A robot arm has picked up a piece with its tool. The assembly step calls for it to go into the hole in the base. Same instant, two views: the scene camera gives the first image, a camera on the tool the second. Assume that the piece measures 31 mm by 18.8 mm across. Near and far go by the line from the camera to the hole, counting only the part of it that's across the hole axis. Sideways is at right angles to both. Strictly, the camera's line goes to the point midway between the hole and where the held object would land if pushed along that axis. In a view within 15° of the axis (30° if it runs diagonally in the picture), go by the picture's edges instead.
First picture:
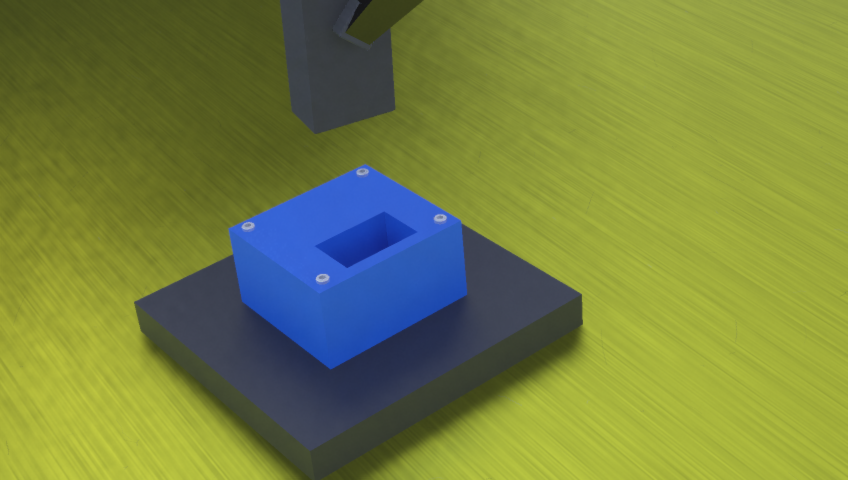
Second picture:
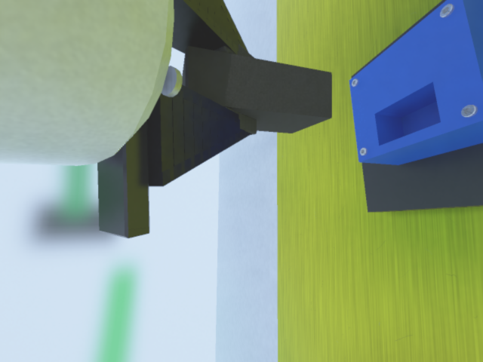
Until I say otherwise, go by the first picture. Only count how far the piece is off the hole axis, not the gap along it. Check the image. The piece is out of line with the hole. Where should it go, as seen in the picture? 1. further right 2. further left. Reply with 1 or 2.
1

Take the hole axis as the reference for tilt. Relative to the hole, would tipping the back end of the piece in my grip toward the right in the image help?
No

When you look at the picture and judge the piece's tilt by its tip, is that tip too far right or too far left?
The tip is too far left.

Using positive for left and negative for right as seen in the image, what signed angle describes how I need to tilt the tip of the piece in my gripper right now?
-2°

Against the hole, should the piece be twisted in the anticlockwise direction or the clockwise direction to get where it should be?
anticlockwise

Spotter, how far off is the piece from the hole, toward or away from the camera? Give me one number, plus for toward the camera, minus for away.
+1.7 mm

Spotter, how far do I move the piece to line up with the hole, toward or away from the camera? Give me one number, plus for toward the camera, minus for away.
-1.7 mm

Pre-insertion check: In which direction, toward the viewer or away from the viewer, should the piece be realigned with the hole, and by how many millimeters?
Away from the viewer, 1.7 mm
